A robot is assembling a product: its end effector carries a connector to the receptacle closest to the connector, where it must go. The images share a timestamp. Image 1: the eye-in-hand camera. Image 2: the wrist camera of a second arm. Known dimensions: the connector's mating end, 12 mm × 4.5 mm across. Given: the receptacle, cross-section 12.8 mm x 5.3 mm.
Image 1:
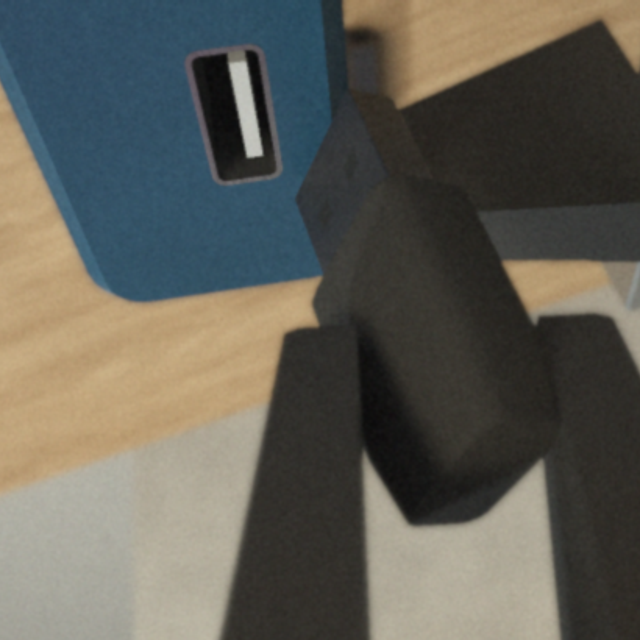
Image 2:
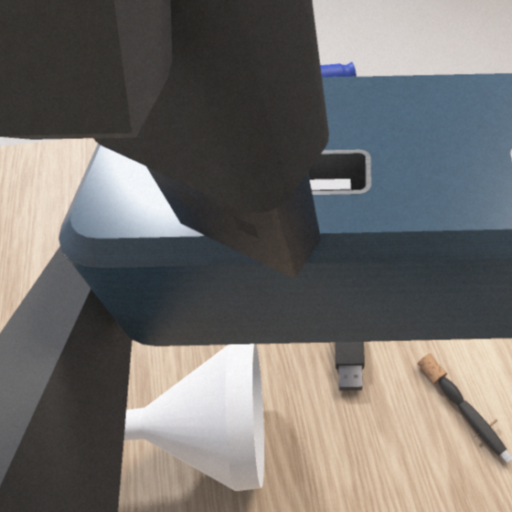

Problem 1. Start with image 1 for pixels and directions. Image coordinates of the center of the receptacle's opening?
(236, 119)

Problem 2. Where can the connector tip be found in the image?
(341, 149)

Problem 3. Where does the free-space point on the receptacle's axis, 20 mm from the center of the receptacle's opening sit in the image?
(261, 305)

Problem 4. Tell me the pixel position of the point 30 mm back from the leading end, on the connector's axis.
(463, 429)

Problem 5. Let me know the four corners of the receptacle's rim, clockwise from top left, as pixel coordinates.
(189, 57), (257, 48), (278, 173), (219, 182)

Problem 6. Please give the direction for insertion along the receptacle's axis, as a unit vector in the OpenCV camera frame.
[-0.16, -0.85, 0.50]

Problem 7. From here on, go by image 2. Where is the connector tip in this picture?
(250, 231)

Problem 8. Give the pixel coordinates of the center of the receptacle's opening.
(300, 172)

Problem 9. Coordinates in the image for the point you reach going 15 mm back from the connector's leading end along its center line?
(198, 103)

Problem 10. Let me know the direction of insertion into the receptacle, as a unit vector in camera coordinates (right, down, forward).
[0.01, 0.60, 0.80]

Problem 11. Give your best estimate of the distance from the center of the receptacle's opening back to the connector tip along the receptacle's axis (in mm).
1 mm

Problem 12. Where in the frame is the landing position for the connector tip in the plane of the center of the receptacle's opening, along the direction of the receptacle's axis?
(252, 239)

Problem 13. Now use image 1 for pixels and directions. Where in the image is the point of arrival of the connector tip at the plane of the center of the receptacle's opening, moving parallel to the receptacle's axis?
(339, 140)

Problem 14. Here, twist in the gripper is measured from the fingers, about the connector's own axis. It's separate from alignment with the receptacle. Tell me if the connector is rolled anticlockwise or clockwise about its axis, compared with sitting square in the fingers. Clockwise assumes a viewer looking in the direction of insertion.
Clockwise

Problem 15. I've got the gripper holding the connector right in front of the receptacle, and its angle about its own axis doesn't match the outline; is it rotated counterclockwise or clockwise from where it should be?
It's rotated 29° clockwise from where it should be.

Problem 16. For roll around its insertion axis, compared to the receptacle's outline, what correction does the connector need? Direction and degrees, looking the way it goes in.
Counterclockwise 29°

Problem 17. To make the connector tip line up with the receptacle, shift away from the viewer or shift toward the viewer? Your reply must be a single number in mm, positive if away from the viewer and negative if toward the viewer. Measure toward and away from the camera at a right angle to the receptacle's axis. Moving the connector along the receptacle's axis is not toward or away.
-4

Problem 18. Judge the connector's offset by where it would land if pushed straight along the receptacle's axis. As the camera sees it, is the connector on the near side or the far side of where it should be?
the far side

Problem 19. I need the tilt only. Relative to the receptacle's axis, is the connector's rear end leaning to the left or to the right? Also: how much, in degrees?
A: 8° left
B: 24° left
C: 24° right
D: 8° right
D

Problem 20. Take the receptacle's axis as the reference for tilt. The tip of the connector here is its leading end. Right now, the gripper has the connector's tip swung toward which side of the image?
Left
